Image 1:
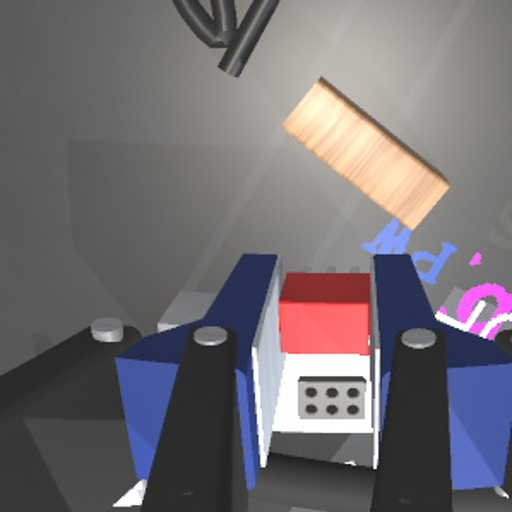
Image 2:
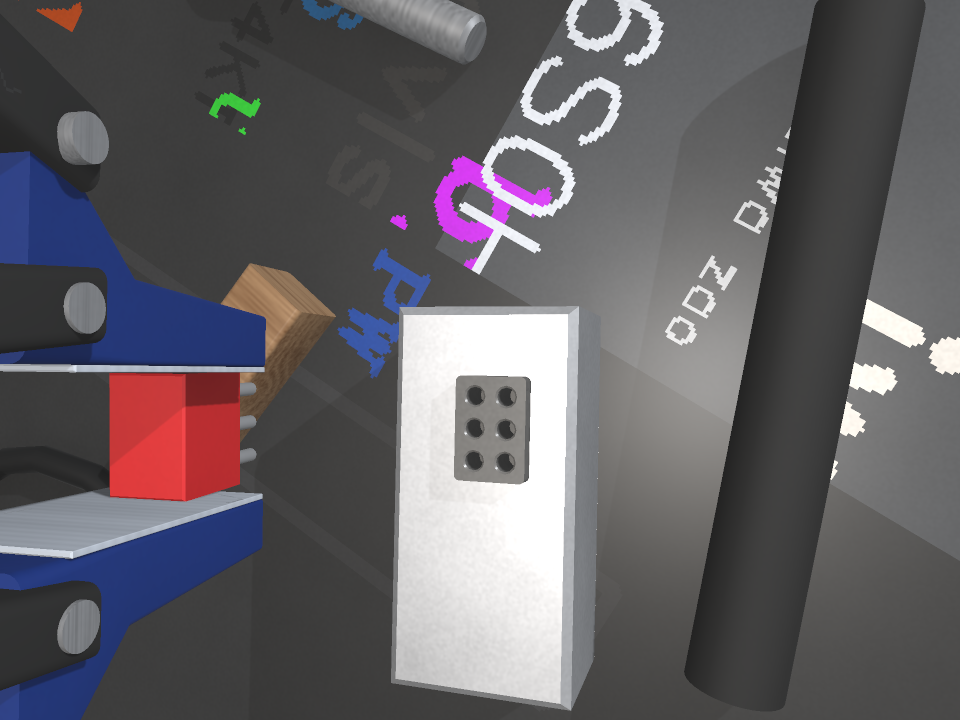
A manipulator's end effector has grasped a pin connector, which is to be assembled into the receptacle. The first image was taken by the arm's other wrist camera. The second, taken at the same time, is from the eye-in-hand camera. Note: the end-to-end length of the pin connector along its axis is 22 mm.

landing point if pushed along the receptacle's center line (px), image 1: [333, 262]
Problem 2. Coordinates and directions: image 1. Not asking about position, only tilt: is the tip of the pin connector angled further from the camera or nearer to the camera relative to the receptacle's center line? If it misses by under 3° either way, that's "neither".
nearer
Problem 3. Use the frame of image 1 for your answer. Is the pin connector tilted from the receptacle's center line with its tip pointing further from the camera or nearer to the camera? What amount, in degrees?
nearer, 4°
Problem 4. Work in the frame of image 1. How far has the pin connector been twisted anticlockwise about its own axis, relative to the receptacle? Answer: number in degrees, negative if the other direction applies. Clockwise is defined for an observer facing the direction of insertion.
+1
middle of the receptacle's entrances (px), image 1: [331, 401]
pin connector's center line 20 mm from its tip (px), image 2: [153, 435]
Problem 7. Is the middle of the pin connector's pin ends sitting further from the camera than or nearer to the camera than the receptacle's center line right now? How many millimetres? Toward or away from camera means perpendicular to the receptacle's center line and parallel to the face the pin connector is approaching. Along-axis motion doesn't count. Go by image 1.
nearer, 37.6 mm
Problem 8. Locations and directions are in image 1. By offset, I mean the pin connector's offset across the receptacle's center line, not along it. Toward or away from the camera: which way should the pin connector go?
Away from the camera
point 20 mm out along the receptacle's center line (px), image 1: [328, 446]
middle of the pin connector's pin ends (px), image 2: [235, 421]
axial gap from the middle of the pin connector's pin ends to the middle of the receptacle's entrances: 11.7 mm
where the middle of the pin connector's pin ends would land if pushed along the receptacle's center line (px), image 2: [277, 417]
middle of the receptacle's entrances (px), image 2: [489, 429]
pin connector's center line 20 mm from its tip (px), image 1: [324, 326]
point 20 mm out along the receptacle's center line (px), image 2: [445, 439]
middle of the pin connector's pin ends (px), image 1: [331, 280]
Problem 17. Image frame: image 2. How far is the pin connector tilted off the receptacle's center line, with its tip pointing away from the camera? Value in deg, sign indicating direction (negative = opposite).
+4
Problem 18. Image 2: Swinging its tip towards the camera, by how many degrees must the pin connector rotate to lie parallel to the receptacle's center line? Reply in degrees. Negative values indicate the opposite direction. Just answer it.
+4
